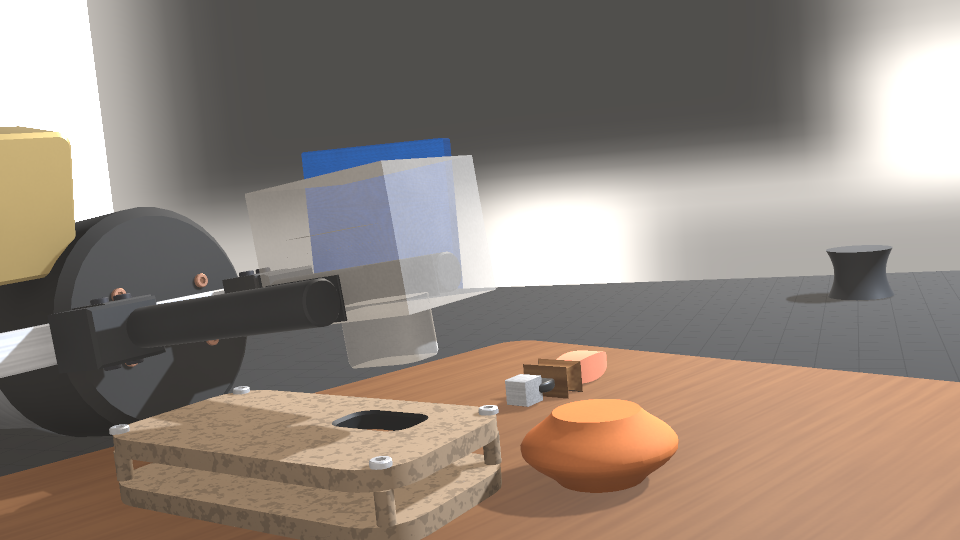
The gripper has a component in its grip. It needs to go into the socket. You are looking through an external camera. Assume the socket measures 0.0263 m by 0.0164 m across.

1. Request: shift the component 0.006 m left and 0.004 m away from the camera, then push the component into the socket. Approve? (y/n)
No. Tilt the component's tail end 4.8° right and 3.9° toward the camera, pivoting on its tip. Then make that move, and slide it straight in.
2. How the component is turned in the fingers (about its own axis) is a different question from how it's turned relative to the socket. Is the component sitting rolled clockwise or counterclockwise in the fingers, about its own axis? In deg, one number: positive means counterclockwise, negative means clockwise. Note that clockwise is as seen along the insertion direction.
0.0
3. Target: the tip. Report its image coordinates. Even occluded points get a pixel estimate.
(394, 360)
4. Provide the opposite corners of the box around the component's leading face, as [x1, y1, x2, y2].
[352, 353, 436, 368]
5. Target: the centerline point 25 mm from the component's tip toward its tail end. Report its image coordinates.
(378, 274)
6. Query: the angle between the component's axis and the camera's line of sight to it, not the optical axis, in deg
82.8°
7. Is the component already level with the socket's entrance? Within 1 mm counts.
No
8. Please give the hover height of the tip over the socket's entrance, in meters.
0.018 m
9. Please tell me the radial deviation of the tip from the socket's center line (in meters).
0.007 m
